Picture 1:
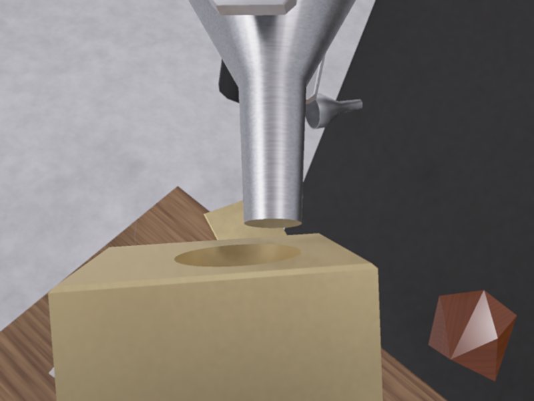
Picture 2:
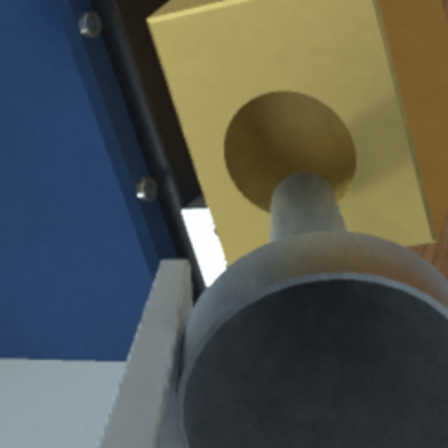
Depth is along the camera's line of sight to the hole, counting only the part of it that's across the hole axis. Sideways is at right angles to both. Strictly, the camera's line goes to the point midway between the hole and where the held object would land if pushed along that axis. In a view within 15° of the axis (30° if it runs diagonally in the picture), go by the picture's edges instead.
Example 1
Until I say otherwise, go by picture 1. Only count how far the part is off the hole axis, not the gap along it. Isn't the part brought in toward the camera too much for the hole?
No
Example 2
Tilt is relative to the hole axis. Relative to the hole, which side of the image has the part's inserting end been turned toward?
Left
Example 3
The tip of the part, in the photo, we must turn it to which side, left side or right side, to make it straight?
right
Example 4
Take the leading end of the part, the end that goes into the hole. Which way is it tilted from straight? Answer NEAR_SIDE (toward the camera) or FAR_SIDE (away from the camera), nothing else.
NEAR_SIDE
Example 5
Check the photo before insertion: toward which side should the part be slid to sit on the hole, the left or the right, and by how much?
The left, 6.1 mm
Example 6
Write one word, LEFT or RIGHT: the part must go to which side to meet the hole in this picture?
LEFT
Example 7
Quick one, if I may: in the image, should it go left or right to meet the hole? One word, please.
left
